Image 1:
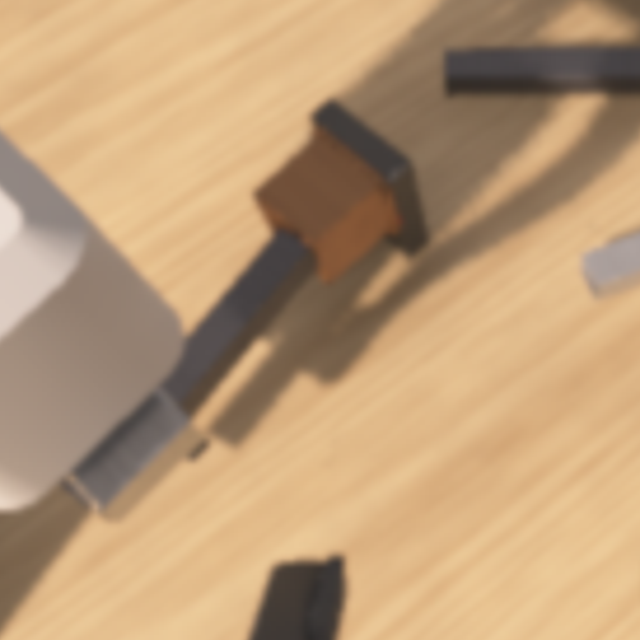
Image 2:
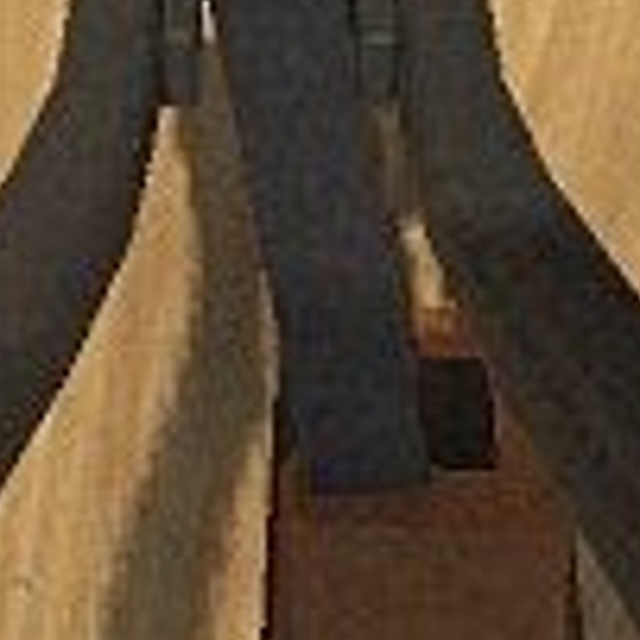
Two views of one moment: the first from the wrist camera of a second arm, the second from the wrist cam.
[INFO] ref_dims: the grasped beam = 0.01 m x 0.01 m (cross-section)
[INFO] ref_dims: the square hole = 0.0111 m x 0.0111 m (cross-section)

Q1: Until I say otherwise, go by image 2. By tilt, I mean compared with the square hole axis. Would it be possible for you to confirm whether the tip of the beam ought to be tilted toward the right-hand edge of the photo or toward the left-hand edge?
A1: It ought to be tilted toward the left-hand edge.
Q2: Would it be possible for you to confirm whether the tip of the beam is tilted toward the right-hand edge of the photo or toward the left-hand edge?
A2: It is tilted toward the right-hand edge.
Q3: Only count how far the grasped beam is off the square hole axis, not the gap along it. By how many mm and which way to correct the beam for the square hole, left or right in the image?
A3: 4.8 mm right
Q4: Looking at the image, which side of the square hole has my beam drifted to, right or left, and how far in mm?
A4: Left, 4.8 mm
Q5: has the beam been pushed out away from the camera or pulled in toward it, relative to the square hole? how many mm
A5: pulled in toward the camera, 3.9 mm
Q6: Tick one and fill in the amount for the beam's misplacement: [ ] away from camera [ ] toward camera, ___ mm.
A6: Toward camera, 3.9 mm
